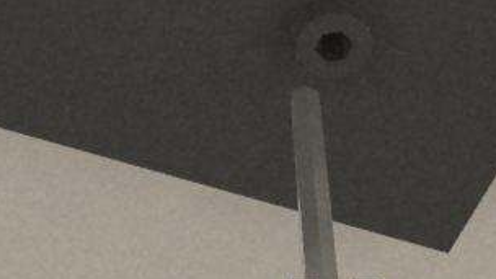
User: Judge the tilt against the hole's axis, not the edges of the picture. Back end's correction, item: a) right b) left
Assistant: a

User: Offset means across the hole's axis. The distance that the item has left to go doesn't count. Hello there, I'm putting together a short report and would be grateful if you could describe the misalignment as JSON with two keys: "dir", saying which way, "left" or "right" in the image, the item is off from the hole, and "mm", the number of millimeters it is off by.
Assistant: {"dir": "left", "mm": 4.4}

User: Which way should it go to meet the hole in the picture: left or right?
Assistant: Right

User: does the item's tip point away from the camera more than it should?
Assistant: no

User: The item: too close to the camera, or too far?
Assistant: Too far

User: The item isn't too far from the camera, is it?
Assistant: Yes, it is.

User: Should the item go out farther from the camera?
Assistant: No

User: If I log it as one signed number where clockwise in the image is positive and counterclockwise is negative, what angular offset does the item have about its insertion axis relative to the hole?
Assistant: -18.8°

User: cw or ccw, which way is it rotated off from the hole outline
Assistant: ccw
